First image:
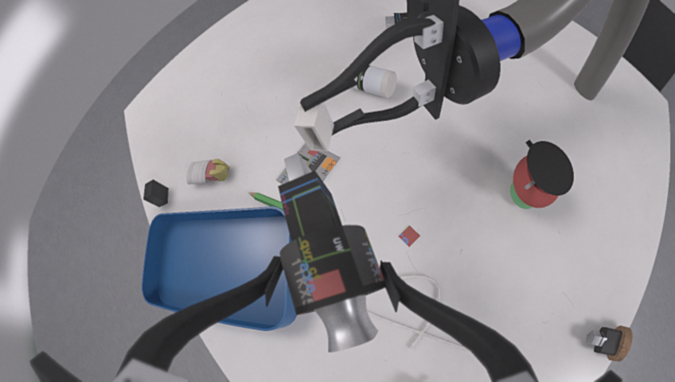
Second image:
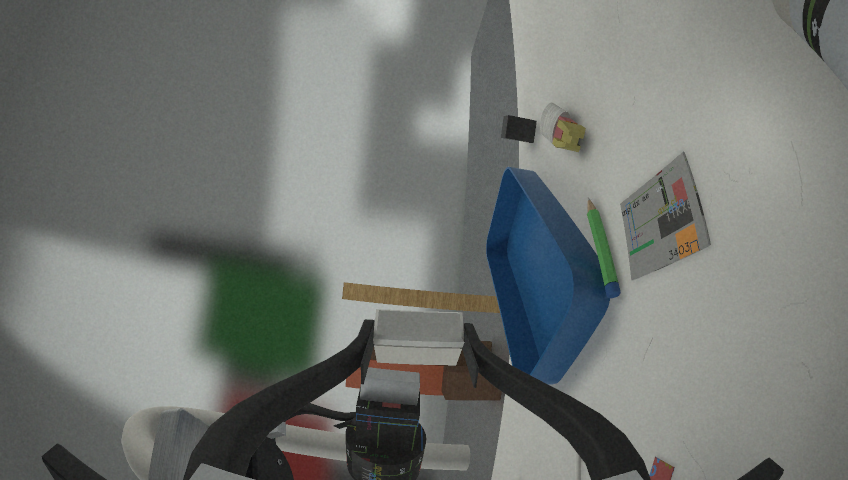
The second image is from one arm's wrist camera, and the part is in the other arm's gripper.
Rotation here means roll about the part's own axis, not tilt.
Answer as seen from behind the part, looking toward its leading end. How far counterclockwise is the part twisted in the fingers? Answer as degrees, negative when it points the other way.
18
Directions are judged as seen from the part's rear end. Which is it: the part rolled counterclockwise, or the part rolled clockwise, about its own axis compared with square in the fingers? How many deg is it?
Counterclockwise, 18 deg
